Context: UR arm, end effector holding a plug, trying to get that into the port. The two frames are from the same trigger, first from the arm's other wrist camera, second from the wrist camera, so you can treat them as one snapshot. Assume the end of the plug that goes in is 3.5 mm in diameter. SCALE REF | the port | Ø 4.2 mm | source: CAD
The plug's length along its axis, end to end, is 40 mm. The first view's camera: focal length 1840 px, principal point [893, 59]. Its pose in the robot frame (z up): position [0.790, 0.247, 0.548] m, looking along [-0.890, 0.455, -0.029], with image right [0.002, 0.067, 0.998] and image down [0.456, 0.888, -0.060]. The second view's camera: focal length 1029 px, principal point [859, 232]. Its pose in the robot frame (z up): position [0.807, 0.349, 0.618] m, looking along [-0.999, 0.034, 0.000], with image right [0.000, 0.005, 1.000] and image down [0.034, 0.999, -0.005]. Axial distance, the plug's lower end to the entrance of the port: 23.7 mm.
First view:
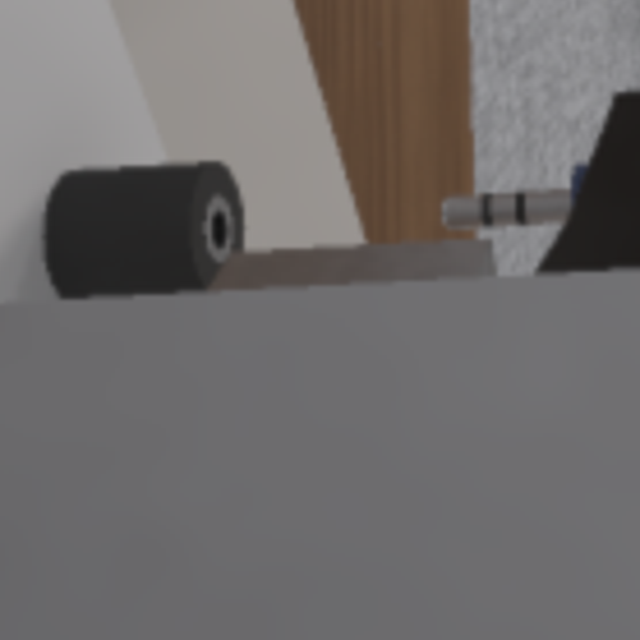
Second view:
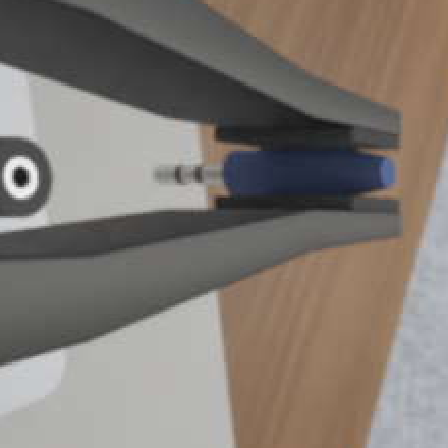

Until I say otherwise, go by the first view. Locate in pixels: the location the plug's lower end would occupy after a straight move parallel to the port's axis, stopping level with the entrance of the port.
[218, 226]
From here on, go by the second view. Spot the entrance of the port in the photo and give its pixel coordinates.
[20, 177]
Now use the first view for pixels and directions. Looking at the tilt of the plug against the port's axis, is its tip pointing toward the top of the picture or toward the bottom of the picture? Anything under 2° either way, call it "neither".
neither
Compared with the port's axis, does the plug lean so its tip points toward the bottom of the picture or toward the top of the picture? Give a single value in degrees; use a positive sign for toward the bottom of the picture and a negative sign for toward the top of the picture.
0
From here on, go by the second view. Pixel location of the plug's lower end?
[157, 175]
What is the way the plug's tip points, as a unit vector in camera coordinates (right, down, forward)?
[-1.00, 0.01, 0.00]
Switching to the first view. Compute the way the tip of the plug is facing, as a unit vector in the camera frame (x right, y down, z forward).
[-1.00, 0.07, 0.03]
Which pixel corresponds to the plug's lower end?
[445, 213]
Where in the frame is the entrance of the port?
[218, 229]
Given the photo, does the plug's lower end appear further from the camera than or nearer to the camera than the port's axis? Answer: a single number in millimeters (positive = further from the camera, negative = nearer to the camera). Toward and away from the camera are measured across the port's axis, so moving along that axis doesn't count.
-0.1
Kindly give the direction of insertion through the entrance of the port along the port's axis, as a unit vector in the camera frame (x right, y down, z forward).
[-1.00, 0.06, 0.03]
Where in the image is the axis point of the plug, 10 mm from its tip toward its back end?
[541, 207]
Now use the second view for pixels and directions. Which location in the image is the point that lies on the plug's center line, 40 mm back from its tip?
[386, 172]
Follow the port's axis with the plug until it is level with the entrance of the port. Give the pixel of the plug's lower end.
[21, 175]
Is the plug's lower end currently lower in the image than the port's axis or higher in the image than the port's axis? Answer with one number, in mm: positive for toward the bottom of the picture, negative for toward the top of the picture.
-0.3
